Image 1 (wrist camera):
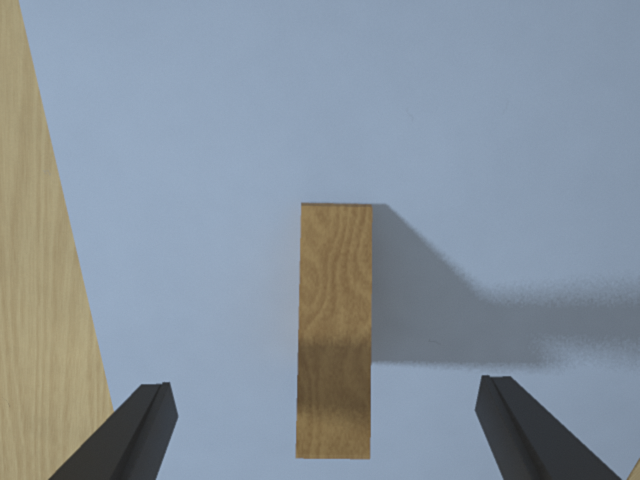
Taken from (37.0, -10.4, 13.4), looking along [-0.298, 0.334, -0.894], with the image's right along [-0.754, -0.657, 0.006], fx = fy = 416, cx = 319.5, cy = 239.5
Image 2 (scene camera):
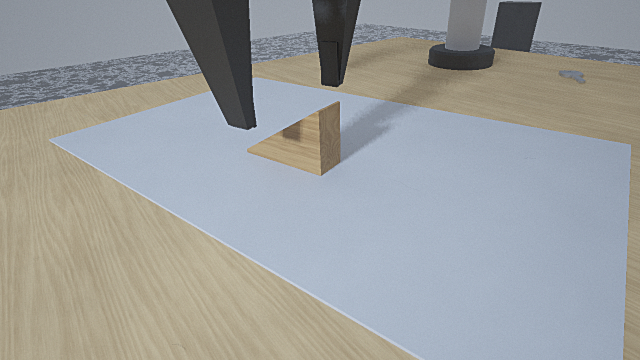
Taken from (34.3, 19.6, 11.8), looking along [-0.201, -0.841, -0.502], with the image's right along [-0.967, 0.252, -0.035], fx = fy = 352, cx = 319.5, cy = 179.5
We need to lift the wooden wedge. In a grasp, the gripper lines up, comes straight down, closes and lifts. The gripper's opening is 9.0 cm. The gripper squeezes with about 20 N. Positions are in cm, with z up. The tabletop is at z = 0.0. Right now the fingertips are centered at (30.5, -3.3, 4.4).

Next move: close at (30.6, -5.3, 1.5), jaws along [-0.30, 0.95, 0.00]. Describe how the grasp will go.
A finger hits the wooden wedge on the way in.
